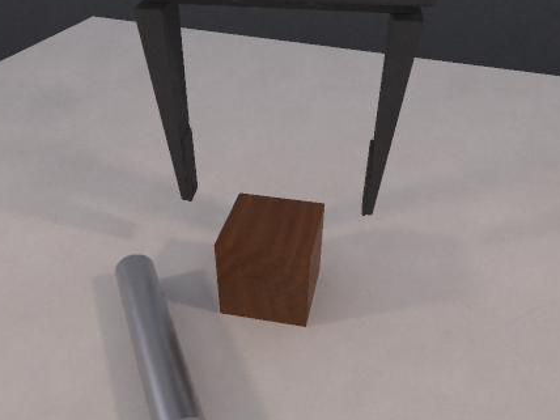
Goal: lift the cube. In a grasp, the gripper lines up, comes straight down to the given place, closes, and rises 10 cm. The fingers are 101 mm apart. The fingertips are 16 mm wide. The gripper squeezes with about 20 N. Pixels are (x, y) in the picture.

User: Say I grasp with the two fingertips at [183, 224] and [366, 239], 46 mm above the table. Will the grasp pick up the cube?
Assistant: Yes.
